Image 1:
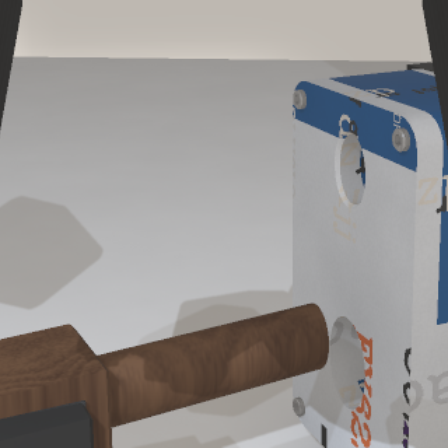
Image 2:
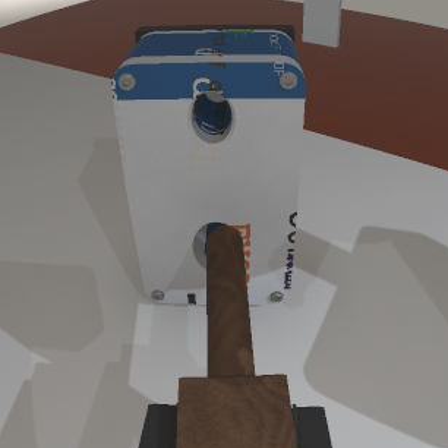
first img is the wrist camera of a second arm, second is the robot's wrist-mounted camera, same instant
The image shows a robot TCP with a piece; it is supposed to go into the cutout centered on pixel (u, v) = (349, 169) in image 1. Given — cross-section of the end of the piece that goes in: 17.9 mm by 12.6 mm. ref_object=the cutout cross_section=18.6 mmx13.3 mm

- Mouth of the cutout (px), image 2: (211, 119)
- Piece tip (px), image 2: (225, 245)
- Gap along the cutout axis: 12 mm
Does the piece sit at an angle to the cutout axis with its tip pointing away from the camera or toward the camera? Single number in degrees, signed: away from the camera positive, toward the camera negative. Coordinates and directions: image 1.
3
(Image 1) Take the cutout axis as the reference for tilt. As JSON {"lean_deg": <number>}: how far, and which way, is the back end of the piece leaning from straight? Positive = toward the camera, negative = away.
{"lean_deg": 3}
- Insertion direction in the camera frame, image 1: [0.92, -0.10, 0.39]
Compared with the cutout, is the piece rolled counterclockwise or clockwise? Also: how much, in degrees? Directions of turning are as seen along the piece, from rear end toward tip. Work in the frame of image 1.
Clockwise, 1°
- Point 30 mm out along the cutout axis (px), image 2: (204, 169)
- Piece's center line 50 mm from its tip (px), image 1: (135, 383)
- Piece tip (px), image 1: (315, 336)
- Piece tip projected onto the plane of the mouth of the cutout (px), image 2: (226, 224)
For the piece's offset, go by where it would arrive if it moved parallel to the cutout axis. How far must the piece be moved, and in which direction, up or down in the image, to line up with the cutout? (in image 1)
40 mm up
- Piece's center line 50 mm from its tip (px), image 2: (230, 366)
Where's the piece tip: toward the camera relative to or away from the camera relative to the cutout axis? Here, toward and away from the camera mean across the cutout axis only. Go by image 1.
Away
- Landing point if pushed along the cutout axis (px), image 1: (354, 327)
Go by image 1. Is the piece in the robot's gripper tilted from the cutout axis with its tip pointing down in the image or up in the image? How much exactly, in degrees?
Up, 2°
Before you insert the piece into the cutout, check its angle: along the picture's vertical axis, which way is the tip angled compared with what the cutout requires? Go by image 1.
Up
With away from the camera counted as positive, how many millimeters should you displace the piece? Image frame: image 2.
-42 mm
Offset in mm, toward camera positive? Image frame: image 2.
-42 mm
